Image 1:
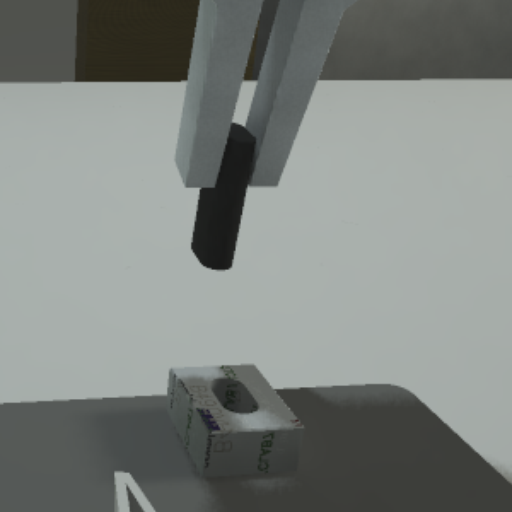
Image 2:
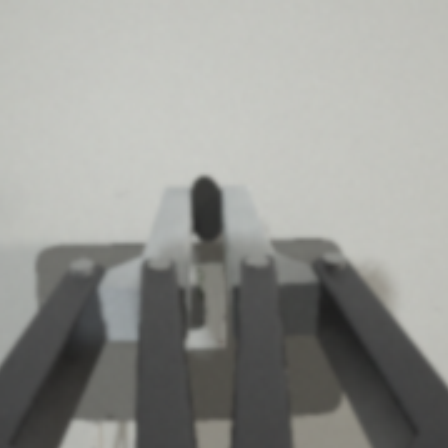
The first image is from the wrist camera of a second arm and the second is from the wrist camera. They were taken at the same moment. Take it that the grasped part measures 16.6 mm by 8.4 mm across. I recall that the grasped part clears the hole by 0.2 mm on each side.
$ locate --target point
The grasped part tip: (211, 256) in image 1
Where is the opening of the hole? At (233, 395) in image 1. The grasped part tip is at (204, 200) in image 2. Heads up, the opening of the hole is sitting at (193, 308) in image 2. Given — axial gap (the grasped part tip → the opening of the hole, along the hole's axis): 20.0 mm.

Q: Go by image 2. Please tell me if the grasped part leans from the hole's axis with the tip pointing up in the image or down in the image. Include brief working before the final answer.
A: Tip at (204, 200)
30 mm back along its center line: (207, 210)
If it were straight, that would be at (205, 199)
The difference has a component of 11.2 px down in the image
At about 3.68 px/mm, that's 11.2 / 3.68 = 3.0 mm
Its back end leans asin(3.0 / 30) = 6° that way, so its tip points up in the image
So: up
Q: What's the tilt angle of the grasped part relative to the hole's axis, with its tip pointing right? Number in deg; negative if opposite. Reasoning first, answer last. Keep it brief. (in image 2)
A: Tip at (204, 200)
30 mm back along its center line: (207, 210)
If it were straight, that would be at (205, 199)
The difference has a component of 2.1 px right
At about 3.68 px/mm, that's 2.1 / 3.68 = 0.6 mm
Its back end leans asin(0.6 / 30) = 1° that way, so its tip points left
So: -1
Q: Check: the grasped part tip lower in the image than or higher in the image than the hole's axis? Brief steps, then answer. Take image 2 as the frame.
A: Tip at (204, 200), hole at (193, 308)
Gap along the axis ≈ 20.0 mm
Pushed straight in, it lands at (204, 201)
Its miss has a component of 106.9 px up in the image
Scale that way ≈ 2.77 px/mm
Offset = 106.9 / 2.77 = 38.6 mm
So: higher
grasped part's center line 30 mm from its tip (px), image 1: (230, 144)
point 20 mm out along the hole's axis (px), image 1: (244, 316)
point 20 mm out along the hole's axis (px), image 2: (192, 318)
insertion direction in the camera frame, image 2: [-0.02, 0.05, 1.00]
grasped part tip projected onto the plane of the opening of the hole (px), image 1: (202, 325)
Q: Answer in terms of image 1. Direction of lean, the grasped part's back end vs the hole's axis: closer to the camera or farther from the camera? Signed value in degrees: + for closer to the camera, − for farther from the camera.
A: 5
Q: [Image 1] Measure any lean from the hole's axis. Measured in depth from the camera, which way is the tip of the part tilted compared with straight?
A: Away from the camera
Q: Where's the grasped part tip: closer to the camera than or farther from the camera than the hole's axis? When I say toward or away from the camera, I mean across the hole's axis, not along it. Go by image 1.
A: farther
